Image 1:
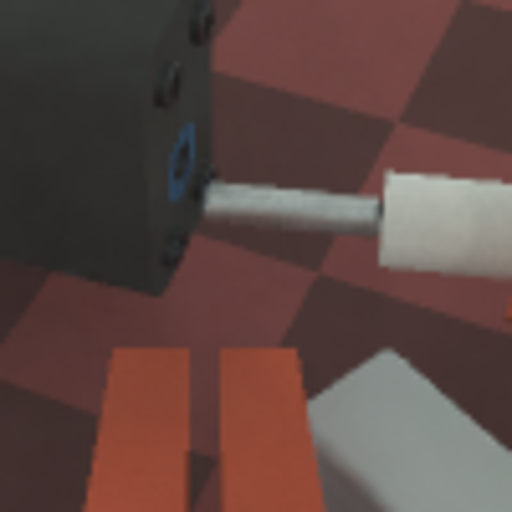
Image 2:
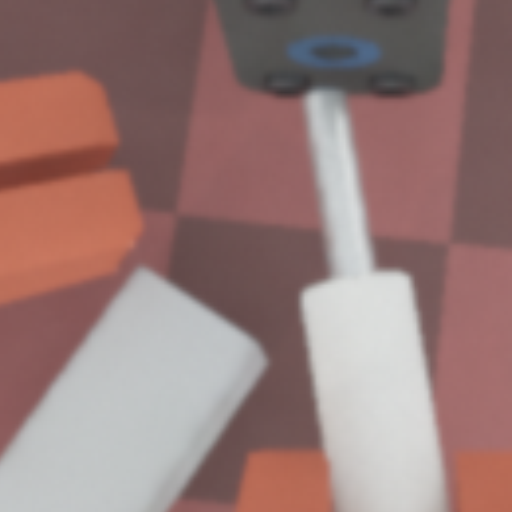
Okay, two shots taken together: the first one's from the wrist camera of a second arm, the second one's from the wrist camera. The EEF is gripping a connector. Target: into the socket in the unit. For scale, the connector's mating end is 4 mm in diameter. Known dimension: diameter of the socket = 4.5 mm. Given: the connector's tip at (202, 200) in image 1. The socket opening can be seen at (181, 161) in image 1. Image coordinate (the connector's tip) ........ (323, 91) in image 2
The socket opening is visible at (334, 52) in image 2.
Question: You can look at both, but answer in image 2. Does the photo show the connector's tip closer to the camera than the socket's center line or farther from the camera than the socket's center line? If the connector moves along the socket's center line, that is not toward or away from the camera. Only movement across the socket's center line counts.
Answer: farther
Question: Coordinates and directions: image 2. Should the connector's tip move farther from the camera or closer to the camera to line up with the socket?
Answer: closer
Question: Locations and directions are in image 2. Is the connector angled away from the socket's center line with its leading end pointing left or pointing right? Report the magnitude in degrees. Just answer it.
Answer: left, 10.1°
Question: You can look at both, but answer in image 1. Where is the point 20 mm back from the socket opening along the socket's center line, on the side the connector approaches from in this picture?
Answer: (377, 205)
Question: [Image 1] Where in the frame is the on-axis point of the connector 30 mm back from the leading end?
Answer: (505, 231)
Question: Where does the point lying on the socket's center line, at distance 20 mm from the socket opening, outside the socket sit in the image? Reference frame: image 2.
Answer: (329, 276)
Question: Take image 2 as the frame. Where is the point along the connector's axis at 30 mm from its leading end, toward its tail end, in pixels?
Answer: (378, 426)
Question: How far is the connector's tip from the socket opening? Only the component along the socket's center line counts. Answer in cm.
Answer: 0.2 cm
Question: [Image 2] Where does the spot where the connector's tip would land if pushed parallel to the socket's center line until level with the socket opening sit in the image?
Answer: (323, 65)
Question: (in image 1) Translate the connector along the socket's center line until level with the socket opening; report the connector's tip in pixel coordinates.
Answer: (179, 195)
